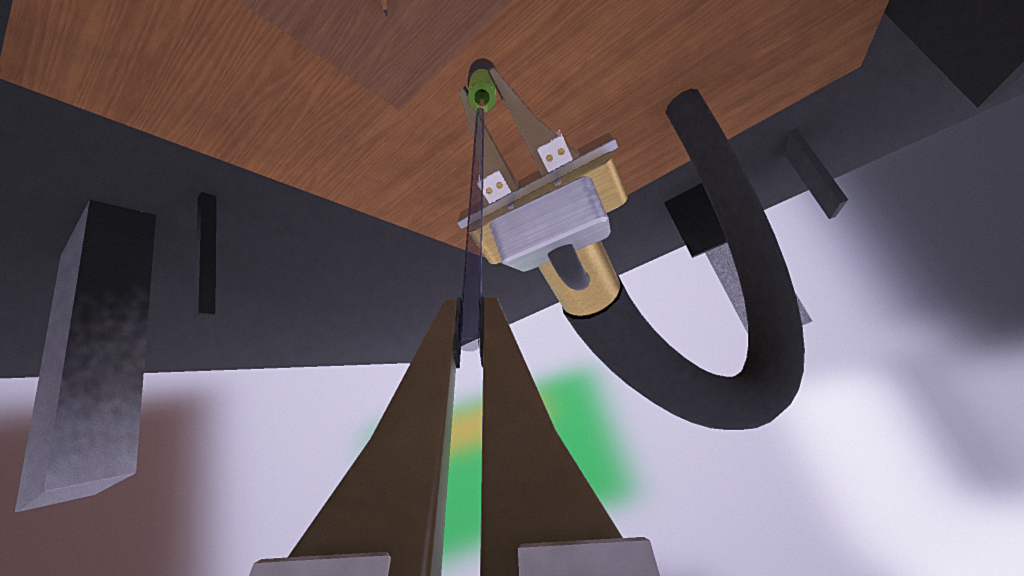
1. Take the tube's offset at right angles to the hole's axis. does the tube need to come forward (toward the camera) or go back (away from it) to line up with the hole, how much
forward, 5 mm
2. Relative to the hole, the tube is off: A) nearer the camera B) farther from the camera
B
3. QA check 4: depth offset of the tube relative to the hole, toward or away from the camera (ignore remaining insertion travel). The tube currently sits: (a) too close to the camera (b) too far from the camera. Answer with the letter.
b
